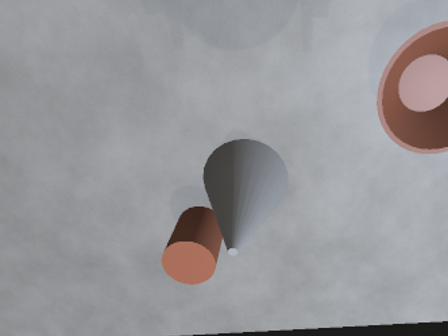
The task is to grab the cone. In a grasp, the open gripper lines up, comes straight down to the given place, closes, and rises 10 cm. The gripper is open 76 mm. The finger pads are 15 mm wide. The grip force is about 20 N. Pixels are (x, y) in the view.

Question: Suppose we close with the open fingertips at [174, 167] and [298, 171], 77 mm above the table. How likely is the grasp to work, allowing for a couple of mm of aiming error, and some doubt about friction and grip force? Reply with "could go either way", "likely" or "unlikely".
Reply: unlikely
